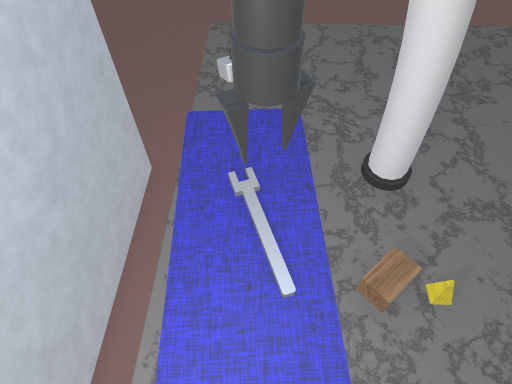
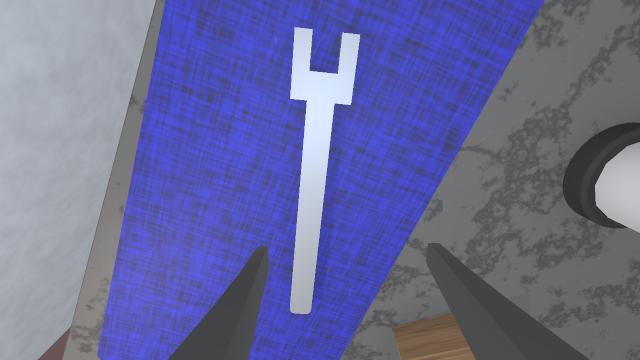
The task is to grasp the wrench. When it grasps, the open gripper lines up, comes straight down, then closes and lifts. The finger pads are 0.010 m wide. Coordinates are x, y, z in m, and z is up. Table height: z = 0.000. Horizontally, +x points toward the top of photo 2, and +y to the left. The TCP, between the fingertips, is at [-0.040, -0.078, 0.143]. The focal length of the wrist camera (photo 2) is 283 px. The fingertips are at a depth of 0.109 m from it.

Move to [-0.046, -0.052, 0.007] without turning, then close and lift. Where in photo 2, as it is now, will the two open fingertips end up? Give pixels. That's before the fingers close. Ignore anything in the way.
[265, 168] and [337, 166]

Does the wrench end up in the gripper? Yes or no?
Yes

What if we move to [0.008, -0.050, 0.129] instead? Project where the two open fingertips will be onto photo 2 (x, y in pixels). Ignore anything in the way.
[192, 124] and [354, 121]

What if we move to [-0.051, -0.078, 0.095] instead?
[283, 222] and [393, 219]

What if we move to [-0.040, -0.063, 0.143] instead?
[231, 255] and [389, 252]

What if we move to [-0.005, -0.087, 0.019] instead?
[304, 121] and [385, 119]

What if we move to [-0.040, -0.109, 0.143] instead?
[350, 254] and [508, 251]

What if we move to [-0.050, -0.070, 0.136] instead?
[254, 266] and [399, 263]

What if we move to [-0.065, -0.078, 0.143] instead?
[272, 306] and [419, 303]

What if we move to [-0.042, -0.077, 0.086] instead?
[283, 200] and [389, 198]
